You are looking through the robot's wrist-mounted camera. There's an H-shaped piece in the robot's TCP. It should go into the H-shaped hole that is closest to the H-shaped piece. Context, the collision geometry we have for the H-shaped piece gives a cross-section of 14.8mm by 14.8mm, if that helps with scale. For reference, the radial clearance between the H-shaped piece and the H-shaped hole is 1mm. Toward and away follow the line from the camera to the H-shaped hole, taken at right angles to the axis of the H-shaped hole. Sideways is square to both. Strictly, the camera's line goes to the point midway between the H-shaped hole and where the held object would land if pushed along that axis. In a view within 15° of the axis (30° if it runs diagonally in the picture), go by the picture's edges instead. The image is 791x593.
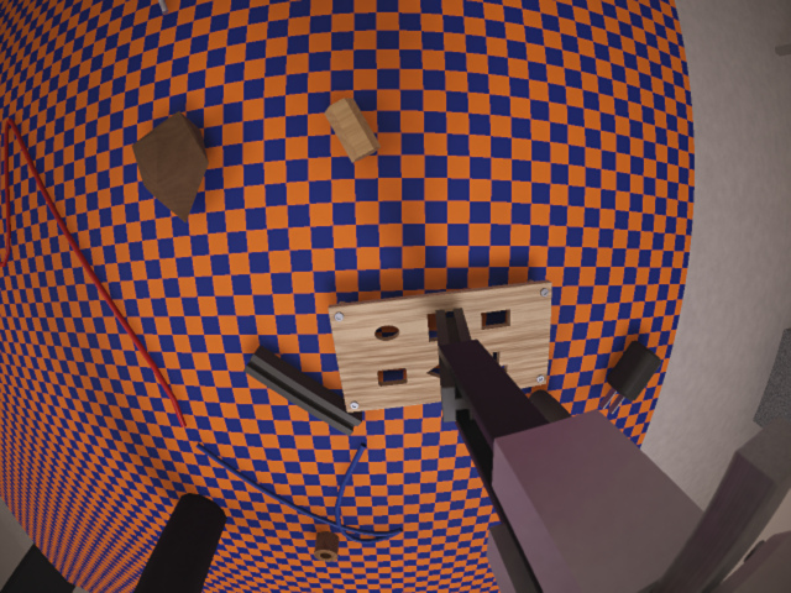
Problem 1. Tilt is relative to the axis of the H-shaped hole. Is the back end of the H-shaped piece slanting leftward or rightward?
It slants leftward.
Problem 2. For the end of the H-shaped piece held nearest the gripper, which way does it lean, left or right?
left
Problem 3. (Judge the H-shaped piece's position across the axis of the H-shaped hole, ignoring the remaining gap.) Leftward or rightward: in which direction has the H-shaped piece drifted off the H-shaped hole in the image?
Rightward
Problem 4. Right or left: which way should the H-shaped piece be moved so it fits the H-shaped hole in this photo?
left
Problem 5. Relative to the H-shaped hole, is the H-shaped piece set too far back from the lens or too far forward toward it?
Too far forward toward the lens, 1.6 mm.
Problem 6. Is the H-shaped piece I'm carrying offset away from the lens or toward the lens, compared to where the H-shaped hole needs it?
It's offset toward the lens.
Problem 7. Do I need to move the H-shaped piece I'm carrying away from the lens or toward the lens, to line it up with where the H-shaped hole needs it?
I need to move it away from the lens.
